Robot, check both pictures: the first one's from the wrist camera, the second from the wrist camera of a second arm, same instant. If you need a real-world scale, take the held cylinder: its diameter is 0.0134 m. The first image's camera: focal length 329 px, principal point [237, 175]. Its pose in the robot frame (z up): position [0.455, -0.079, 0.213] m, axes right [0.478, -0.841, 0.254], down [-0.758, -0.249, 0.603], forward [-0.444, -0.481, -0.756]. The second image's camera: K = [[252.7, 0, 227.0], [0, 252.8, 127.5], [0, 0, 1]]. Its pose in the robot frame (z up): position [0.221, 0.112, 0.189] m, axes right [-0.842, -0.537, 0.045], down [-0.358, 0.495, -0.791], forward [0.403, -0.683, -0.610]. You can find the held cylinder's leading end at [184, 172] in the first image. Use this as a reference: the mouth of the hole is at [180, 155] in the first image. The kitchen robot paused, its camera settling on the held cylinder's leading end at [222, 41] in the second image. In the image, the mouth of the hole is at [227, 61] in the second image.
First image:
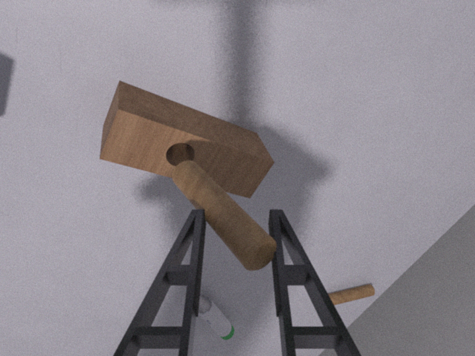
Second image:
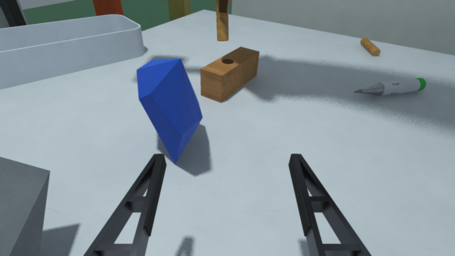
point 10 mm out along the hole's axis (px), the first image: [182, 166]
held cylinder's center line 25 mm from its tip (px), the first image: [210, 200]
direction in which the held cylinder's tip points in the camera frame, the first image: [-0.53, -0.46, 0.71]
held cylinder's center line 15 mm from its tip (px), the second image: [222, 26]
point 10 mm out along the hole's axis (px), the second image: [228, 53]
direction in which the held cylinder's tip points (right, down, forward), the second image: [0.02, 0.94, 0.34]
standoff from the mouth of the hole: 24.2 mm
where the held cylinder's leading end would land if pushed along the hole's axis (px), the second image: [222, 61]
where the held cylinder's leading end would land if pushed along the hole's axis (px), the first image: [178, 144]
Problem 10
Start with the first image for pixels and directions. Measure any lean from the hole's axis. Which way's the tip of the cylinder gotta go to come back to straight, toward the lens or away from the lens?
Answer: Toward
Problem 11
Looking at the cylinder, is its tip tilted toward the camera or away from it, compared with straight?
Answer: away
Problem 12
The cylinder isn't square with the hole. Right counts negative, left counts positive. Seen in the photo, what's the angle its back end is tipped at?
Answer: -18°
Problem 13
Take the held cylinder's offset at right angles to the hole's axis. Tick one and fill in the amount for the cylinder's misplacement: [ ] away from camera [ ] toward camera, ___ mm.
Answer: Toward camera, 6.7 mm
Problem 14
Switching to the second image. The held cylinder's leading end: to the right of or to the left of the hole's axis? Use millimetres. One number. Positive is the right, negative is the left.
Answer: -6.7
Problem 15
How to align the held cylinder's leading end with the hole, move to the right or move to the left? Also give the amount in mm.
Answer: right, 6.7 mm
